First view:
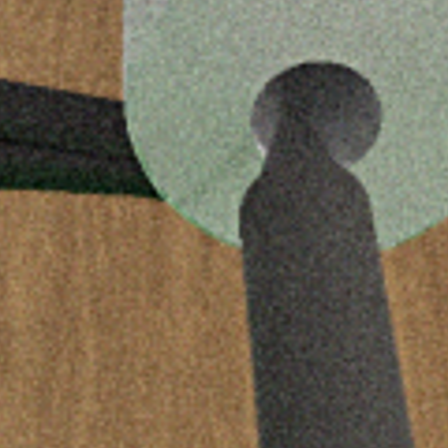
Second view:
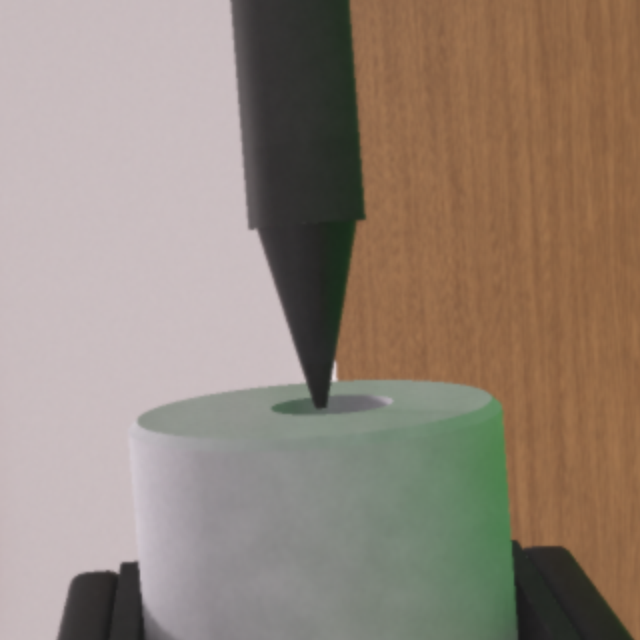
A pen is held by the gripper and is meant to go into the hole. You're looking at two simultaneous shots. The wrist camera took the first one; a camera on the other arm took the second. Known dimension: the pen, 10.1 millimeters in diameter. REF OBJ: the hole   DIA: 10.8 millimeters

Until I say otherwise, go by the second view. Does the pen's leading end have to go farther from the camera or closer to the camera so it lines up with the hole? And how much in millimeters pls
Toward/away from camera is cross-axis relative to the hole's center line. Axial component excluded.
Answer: 2.5 mm farther
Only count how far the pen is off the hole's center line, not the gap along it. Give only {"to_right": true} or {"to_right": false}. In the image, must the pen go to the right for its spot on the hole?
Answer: {"to_right": true}
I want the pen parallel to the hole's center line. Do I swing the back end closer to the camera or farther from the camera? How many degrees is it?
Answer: 0°
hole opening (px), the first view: (316, 119)
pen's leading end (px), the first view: (289, 106)
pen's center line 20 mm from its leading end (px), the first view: (309, 247)
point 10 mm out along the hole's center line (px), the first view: (326, 187)
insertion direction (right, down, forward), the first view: [-0.05, -0.67, 0.74]
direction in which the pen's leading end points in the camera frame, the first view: [-0.05, -0.67, 0.74]
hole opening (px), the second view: (331, 404)
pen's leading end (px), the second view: (320, 407)
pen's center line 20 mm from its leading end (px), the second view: (303, 175)
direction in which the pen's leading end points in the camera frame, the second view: [0.08, 1.00, 0.04]
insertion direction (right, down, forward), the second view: [0.08, 1.00, 0.04]
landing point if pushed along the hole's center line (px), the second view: (320, 409)
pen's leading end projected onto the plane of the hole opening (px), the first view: (289, 105)
